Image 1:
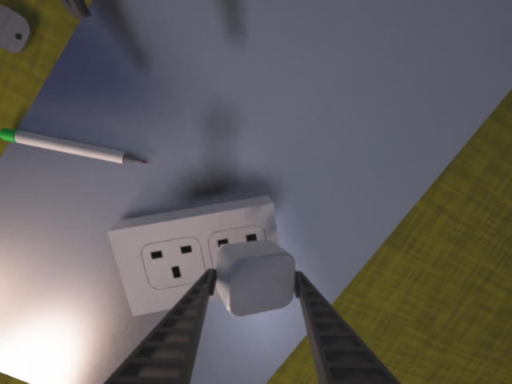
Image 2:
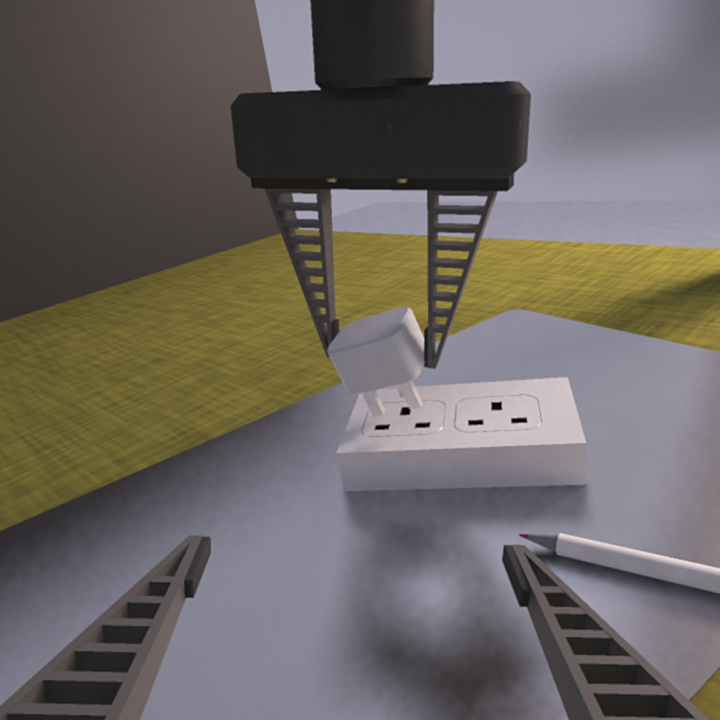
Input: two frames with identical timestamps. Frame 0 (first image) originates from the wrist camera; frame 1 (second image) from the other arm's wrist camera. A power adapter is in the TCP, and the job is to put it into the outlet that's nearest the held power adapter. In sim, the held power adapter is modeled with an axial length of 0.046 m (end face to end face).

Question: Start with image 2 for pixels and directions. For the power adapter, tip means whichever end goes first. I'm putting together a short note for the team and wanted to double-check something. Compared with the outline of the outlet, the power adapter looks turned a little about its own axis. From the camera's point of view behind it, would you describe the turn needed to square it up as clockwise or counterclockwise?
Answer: Counterclockwise
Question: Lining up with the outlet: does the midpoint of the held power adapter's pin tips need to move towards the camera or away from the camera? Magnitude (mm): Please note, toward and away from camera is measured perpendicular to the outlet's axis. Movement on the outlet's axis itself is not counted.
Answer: Away, 0.9 mm
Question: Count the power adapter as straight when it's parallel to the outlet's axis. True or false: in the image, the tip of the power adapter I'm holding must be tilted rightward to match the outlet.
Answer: False
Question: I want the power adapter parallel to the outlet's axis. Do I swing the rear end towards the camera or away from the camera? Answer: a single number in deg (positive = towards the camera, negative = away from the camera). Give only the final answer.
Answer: 0
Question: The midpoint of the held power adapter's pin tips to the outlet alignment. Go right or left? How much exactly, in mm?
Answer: Left, 0.5 mm
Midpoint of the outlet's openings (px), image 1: (239, 251)
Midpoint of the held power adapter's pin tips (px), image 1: (239, 257)
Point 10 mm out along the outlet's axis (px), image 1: (240, 257)
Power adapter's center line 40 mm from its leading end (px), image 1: (259, 280)
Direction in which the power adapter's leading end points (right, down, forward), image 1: [-0.36, -0.13, 0.92]
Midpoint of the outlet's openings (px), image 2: (404, 417)
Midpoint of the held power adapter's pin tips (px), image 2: (402, 401)
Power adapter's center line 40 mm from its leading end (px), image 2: (373, 338)
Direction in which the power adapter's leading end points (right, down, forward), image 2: [0.41, 0.84, 0.36]
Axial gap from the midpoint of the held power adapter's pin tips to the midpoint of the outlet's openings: 10.7 mm
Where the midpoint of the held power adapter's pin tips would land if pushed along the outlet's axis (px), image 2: (405, 418)
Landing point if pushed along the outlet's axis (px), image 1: (238, 250)
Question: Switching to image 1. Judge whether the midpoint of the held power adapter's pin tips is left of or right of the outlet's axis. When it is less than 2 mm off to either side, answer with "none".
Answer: none
